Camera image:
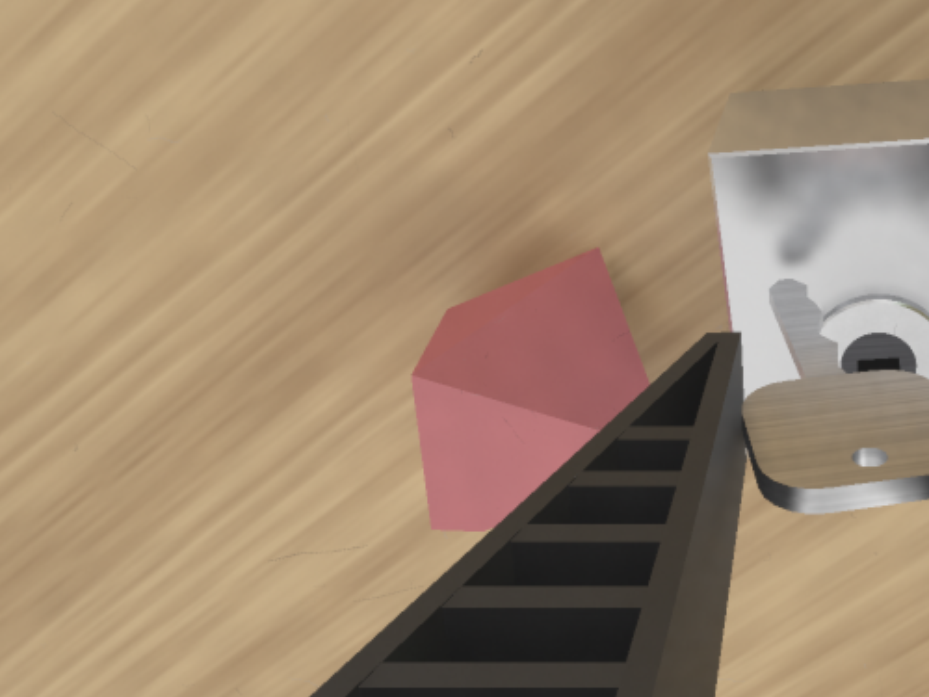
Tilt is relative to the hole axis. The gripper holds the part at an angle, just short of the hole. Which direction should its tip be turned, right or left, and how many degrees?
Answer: Right, 13 degrees

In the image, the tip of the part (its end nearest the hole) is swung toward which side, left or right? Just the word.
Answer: left

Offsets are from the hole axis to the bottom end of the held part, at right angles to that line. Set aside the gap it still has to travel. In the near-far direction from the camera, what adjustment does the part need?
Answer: Move it farther from the camera.

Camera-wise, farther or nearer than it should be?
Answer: Nearer

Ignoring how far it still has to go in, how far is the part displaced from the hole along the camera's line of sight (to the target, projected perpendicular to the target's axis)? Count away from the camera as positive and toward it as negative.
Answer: -15 mm

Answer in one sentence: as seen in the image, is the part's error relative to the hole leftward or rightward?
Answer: Its error is leftward.
